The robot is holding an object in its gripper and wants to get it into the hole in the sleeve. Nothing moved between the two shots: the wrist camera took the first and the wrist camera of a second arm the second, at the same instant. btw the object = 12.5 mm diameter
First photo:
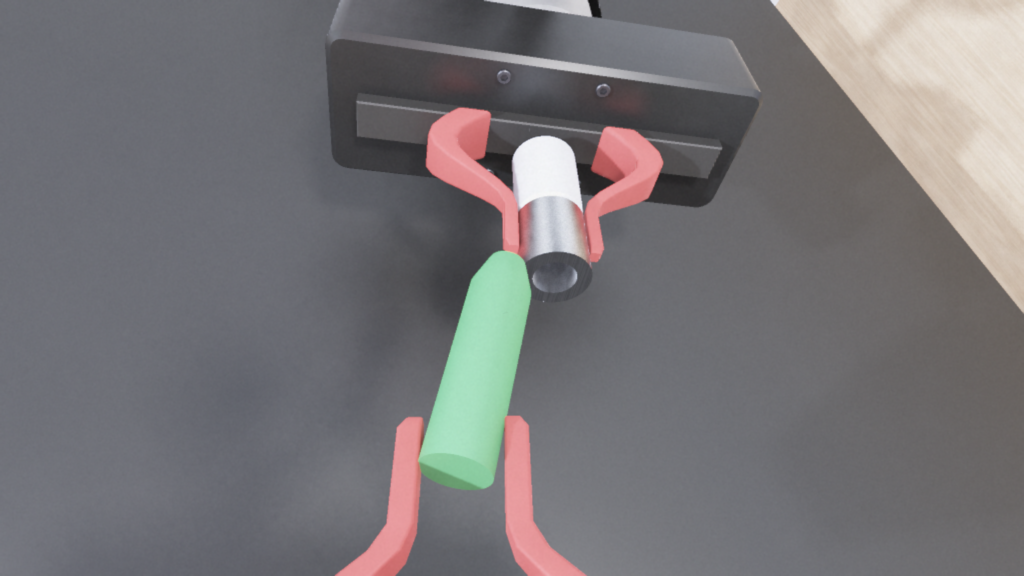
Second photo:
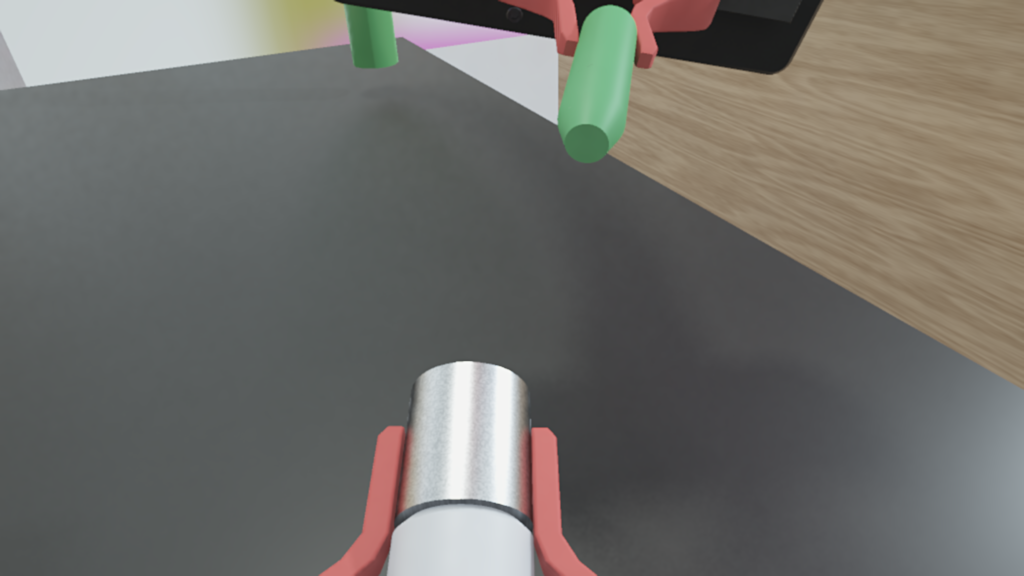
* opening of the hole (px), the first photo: (554,278)
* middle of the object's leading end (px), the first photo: (507,264)
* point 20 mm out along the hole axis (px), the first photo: (560,333)
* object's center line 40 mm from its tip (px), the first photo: (465,433)
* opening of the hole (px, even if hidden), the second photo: (470,397)
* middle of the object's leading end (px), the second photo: (586,143)
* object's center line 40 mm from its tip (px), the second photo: (606,47)
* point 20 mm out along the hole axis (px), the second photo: (475,313)
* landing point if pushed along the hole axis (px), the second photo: (604,265)
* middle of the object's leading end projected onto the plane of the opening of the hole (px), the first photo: (504,175)
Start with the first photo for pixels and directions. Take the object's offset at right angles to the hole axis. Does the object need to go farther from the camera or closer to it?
Farther from the camera, by 38 mm.
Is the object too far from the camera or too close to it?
Too close to the camera, by 38 mm.
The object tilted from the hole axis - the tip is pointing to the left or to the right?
right
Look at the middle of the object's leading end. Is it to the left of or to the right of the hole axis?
left
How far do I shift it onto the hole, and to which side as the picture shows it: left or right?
11 mm to the right
